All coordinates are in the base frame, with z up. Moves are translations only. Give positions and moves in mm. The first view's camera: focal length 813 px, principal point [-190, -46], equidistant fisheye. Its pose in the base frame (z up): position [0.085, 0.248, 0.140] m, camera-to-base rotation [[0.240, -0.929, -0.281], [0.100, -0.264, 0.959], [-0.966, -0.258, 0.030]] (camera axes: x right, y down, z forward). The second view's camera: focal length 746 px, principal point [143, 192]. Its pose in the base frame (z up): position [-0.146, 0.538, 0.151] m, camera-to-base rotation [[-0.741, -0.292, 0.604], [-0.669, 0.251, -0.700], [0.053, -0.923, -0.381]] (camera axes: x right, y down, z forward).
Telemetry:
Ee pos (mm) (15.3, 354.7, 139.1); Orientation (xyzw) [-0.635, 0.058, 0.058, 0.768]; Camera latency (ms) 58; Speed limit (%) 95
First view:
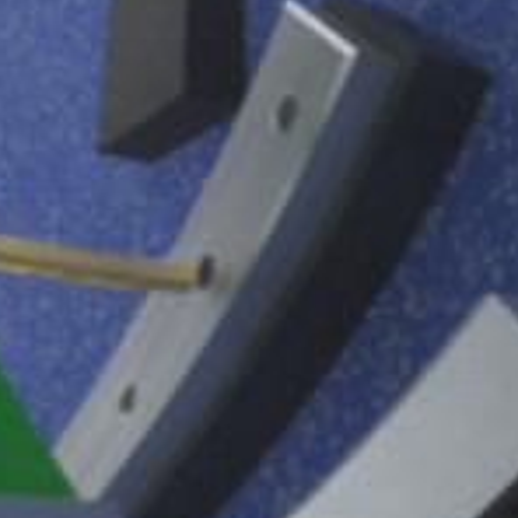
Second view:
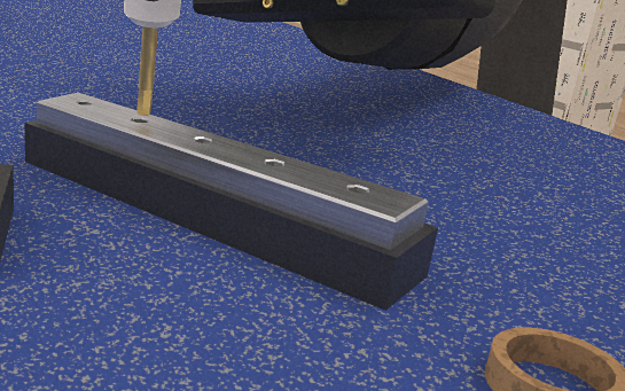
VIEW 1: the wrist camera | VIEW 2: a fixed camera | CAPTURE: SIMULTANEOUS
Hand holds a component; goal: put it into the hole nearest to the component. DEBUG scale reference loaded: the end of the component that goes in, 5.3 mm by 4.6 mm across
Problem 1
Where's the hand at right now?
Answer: (15.3, 354.7, 139.1)

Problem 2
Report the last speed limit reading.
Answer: 95%
